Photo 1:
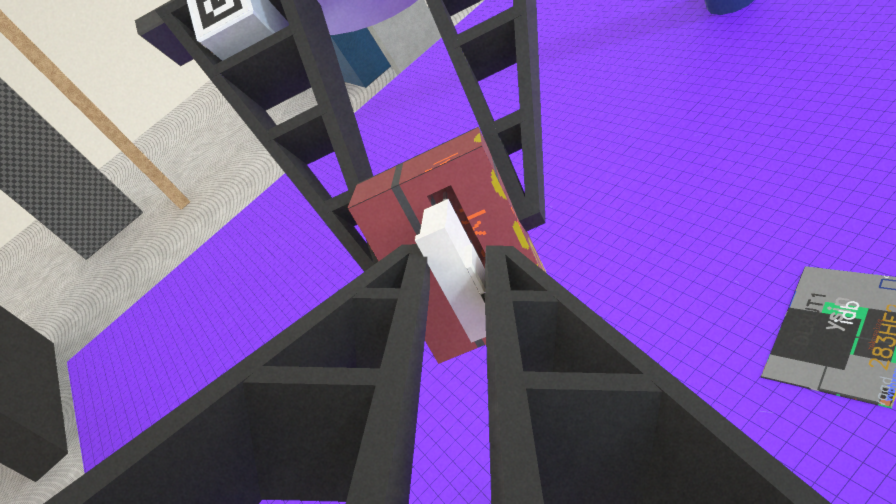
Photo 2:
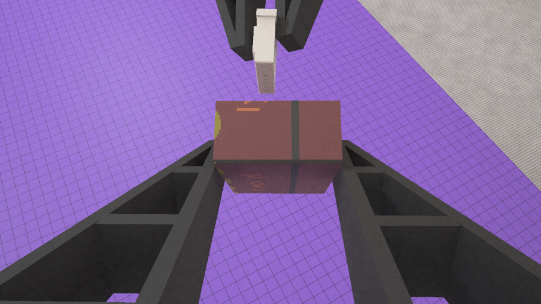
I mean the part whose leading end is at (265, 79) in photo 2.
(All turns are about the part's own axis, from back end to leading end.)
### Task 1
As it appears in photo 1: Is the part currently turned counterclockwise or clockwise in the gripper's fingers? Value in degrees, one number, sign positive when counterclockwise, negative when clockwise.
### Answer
26
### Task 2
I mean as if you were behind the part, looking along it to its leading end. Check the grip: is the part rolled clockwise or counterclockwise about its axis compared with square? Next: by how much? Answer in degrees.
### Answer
Counterclockwise, 26°
